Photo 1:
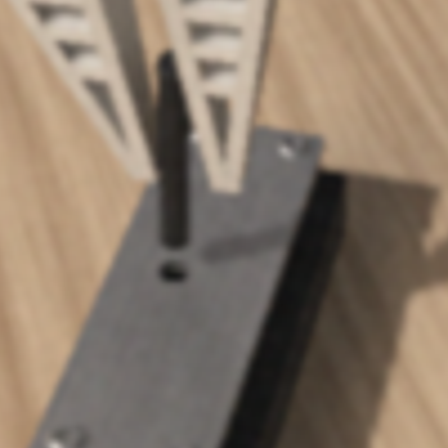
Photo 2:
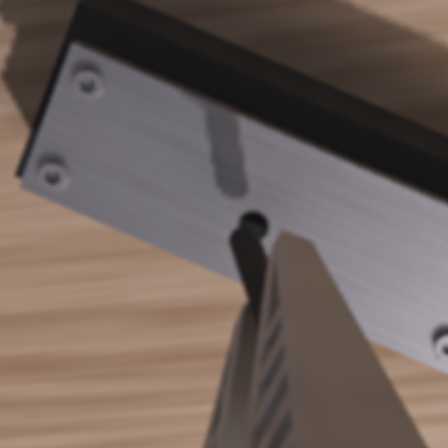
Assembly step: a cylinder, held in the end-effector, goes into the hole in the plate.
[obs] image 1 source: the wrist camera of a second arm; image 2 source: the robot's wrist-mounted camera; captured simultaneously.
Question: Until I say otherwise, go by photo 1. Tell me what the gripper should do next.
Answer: Swing the cylinder's tail end 16° away from the viewer, pivoting on its tip. Shift the cylinder 0.001 m toward the viewer. Then slide it straight in.
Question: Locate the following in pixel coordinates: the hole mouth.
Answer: (174, 271)
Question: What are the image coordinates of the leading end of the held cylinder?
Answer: (174, 239)
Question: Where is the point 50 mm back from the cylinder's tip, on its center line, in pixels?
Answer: (173, 84)
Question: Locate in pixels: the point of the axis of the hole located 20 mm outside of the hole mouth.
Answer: (171, 192)
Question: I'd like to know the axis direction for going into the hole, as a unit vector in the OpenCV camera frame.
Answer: [-0.07, 0.75, 0.66]
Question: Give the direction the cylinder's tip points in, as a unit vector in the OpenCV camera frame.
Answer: [-0.12, 0.54, 0.83]
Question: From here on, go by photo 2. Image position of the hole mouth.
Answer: (253, 225)
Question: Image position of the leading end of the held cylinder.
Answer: (243, 238)
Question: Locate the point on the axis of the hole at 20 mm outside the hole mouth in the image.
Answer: (238, 268)
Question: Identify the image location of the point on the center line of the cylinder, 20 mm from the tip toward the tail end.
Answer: (260, 285)
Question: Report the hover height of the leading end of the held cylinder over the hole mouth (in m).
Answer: 0.007 m
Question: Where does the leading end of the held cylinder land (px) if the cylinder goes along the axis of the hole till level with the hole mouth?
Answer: (249, 223)
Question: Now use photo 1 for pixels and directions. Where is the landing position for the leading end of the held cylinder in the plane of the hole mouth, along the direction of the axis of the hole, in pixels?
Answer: (175, 268)
